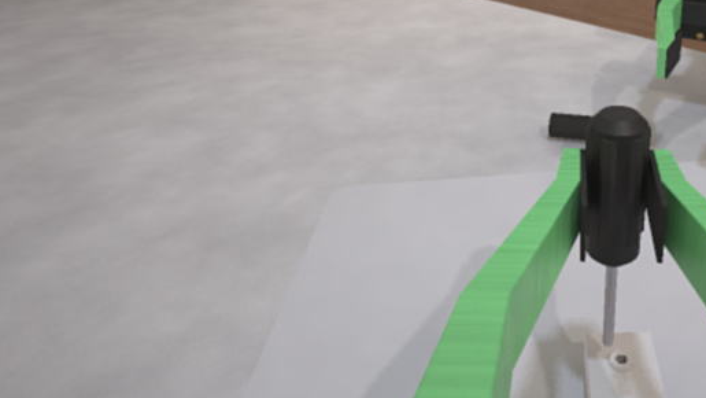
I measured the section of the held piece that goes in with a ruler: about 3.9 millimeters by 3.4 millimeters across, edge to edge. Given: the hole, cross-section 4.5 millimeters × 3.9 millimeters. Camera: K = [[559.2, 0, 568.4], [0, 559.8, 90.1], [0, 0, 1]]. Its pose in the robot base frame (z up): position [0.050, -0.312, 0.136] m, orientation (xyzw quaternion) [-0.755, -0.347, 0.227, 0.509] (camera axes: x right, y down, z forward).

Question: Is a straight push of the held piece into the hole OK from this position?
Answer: Not yet. Turn the held piece 3 degrees counterclockwise, as seen from its top. Shift the held piece 5.0 mm right and 1.2 mm towards the camera. Then push it straight in.

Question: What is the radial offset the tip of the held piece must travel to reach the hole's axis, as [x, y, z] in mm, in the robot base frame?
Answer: [4.6, 2.5, 0.0]

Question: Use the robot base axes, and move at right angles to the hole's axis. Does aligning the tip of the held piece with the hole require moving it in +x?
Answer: yes

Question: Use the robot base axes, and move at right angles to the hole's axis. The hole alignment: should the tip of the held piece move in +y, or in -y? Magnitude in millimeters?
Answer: +y, 2.5 mm

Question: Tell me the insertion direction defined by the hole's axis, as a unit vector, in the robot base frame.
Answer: [0.00, 0.00, -1.00]

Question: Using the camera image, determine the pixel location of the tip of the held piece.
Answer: x=608, y=343

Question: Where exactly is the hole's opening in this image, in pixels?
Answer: x=621, y=358

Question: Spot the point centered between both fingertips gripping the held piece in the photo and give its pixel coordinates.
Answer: x=615, y=174

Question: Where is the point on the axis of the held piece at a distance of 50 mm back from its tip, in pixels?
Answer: x=613, y=225

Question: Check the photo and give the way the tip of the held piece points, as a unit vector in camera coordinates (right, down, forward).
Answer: [-0.01, 0.93, 0.38]

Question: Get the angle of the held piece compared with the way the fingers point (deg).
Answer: 90 degrees

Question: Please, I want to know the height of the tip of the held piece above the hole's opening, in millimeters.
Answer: 5.4 mm

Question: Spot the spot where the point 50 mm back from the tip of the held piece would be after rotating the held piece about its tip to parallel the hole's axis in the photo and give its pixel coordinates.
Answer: x=613, y=225

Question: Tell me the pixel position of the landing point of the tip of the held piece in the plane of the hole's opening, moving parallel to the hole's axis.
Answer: x=607, y=354
